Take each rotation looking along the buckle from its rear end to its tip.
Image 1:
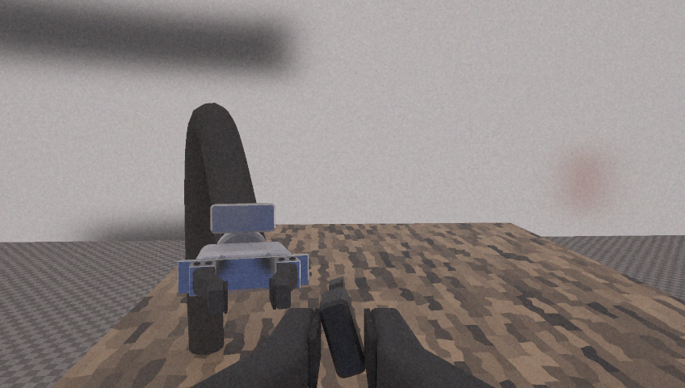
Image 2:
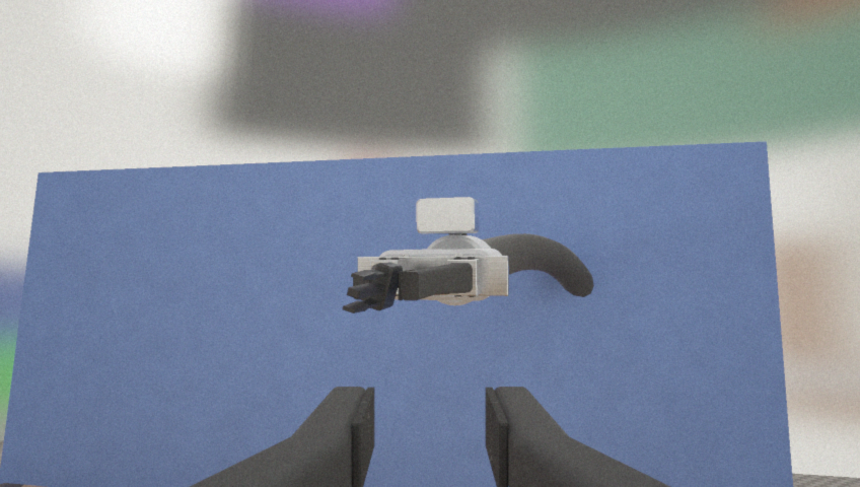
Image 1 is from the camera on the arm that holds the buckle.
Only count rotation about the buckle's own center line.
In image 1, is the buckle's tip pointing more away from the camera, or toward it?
away

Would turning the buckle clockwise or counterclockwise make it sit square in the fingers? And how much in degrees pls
16° clockwise

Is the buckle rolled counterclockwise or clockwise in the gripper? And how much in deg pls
16° counterclockwise
